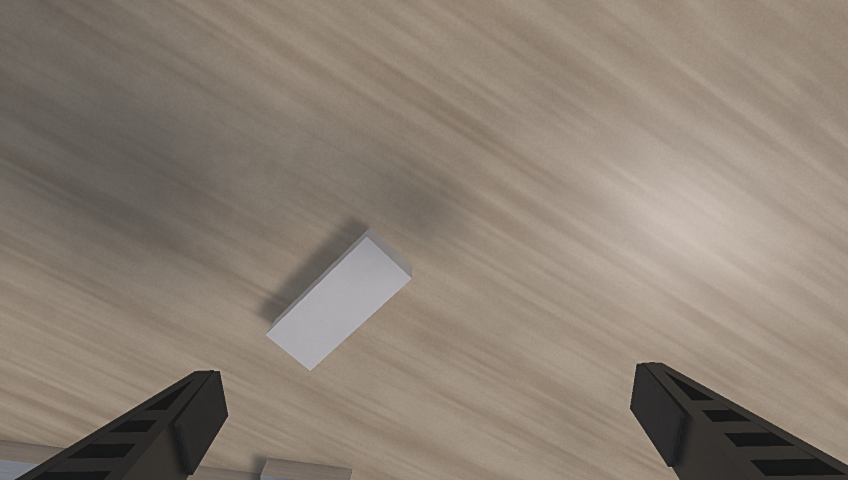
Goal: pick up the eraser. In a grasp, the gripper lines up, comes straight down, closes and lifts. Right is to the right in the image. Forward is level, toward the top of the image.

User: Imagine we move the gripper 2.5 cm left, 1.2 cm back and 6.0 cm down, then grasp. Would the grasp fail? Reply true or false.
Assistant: false
